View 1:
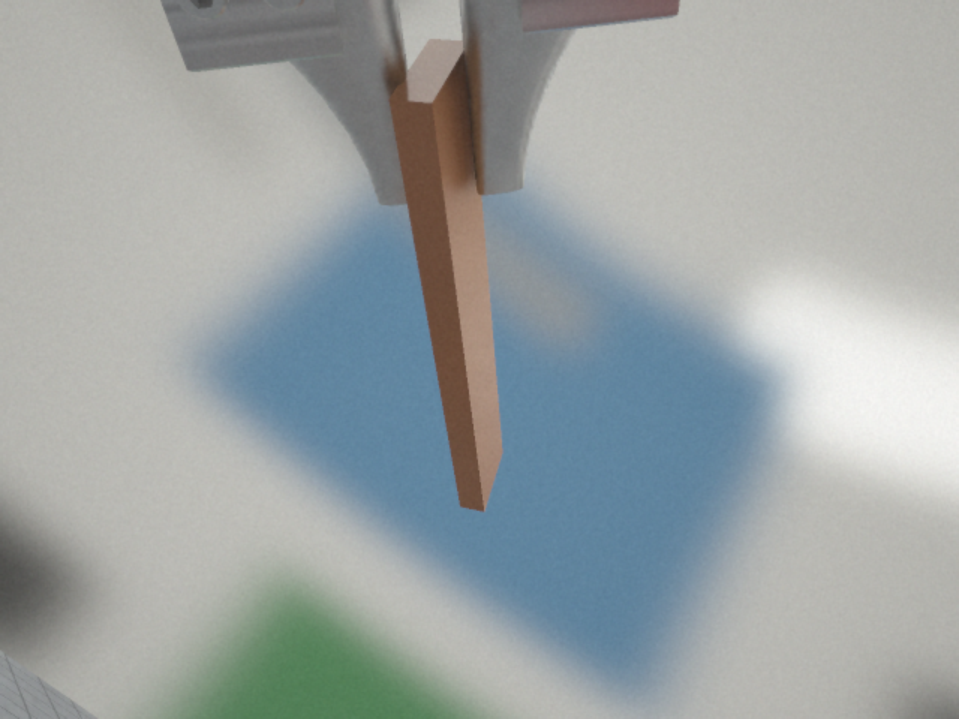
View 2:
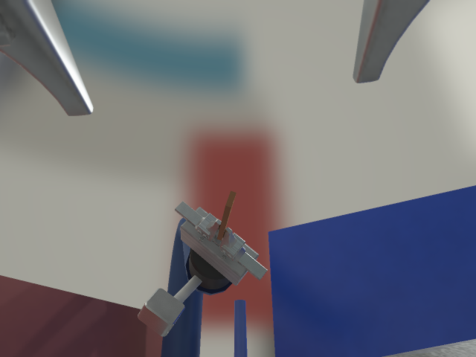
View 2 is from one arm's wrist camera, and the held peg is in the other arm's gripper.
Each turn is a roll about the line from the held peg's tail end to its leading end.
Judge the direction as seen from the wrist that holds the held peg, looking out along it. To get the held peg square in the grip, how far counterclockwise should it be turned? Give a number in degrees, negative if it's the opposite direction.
+21.2
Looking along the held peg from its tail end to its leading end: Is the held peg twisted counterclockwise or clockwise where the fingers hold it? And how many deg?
21.2 degrees clockwise
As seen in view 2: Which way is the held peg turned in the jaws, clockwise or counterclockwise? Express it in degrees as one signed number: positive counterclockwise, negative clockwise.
+21.2
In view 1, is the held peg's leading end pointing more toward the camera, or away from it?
Away
